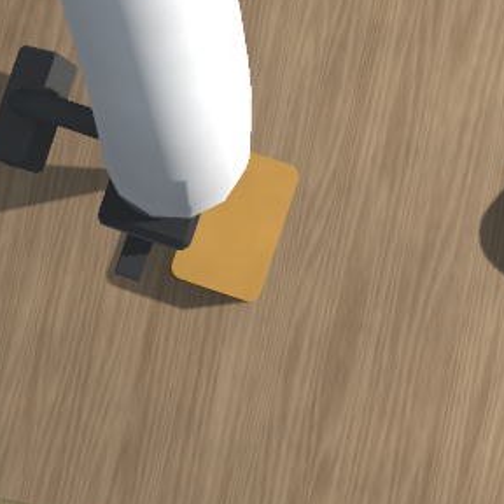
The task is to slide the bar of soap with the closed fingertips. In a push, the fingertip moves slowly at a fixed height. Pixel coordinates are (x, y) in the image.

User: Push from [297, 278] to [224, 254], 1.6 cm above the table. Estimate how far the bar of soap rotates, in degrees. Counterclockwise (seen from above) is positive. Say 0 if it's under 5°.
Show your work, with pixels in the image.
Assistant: In the image, it goes mostly left.
The center of mass is at [233, 223].
The push's line passes below the center of mass.
Pushing left, below the center of mass, turns it clockwise.
Answer: -27
